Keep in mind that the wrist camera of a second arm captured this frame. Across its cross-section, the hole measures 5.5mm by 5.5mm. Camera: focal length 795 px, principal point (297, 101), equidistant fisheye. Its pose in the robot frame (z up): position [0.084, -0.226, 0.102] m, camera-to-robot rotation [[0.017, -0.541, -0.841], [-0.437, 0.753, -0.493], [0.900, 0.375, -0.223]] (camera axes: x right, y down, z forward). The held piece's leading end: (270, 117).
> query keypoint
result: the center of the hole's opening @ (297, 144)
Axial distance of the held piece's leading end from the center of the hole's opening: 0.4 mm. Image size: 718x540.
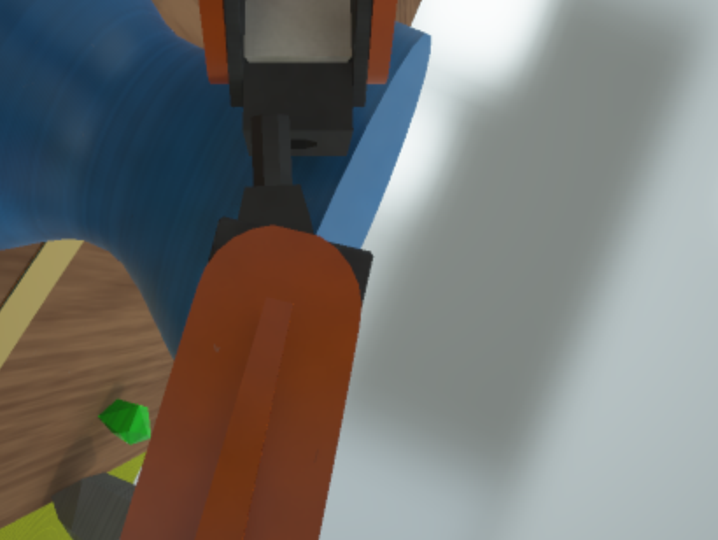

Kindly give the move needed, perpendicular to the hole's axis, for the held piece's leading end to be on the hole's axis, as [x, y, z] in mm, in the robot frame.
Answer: [-15.1, -5.4, 1.5]

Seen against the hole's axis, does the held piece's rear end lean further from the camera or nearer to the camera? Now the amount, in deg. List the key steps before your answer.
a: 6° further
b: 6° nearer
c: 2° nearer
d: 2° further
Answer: If it were straight, the held piece would be seen about 74° from end-on
It's seen about 80° from end-on
Its rear end leans 80 - 74 = 6° further from the camera, so its leading end points nearer to the camera
Answer: a

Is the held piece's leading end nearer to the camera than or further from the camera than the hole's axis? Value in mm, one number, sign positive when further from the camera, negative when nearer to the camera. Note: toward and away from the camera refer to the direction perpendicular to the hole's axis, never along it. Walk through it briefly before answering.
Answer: Leading end at (270, 117), hole at (297, 144)
Gap along the axis ≈ 0.4 mm
Pushed straight in, it lands at (270, 113)
Its miss has a component of 30.3 px nearer to the camera
Scale that way ≈ 1.94 px/mm
Offset = 30.3 / 1.94 = 15.6 mm
Answer: -15.6

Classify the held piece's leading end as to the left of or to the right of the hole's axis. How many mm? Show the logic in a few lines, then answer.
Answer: Leading end at (270, 117), hole at (297, 144)
Gap along the axis ≈ 0.4 mm
Pushed straight in, it lands at (270, 113)
Its miss has a component of 27.7 px to the left
Scale that way ≈ 7.47 px/mm
Offset = 27.7 / 7.47 = 3.7 mm
Answer: Left, 3.7 mm

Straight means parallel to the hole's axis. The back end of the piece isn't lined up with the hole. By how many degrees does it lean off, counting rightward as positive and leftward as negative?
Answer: +3°

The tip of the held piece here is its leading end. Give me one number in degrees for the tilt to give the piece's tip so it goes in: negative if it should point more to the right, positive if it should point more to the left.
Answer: -3°

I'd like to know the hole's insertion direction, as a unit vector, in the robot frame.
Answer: [0.27, -0.86, -0.42]

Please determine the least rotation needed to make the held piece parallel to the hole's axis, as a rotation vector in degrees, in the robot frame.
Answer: [-3, 2, -6]

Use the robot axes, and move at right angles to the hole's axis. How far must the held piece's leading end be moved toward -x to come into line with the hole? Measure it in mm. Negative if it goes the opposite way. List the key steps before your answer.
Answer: Move to the right ≈ 3.7 mm, along [0.00, -0.44, 0.90]
Move further from the camera ≈ 15.6 mm, along [-0.96, -0.24, -0.12]
x: 3.7 × 0.0 + 15.6 × -0.96 = -15.0 mm
Answer: 15.0

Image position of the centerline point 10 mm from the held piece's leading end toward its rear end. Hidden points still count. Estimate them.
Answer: (273, 197)

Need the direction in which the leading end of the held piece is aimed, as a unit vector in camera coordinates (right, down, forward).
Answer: [-0.05, -0.98, 0.18]

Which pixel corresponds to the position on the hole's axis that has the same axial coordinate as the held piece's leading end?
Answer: (297, 147)
